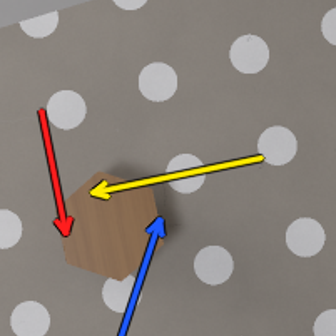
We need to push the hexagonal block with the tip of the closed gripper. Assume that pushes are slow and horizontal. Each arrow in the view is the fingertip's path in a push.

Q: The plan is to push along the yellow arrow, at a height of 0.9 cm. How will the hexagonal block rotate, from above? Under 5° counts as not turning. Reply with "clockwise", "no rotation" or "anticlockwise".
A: anticlockwise
